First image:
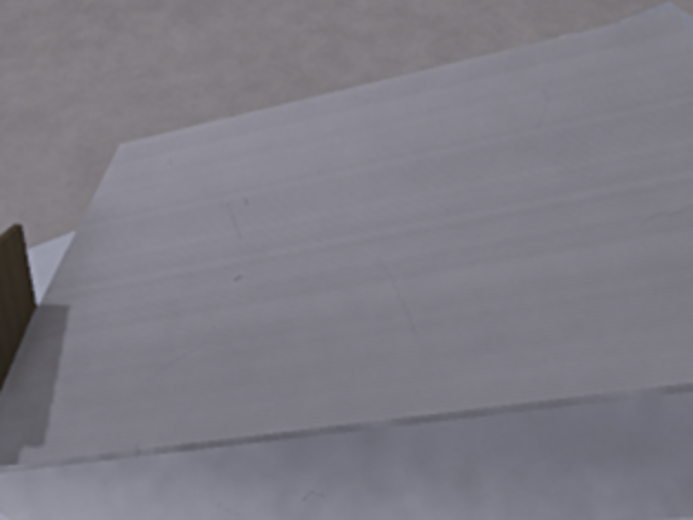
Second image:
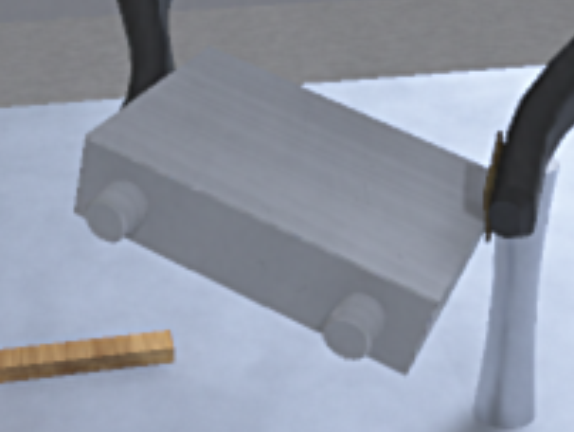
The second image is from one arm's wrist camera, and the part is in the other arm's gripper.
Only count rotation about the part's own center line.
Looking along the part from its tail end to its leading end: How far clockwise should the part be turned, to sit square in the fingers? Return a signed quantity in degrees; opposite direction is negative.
18
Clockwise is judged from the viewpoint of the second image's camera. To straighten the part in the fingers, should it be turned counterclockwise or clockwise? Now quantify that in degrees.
Counterclockwise, 18 degrees
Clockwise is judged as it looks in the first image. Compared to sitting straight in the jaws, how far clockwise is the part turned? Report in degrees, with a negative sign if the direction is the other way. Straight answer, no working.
-18
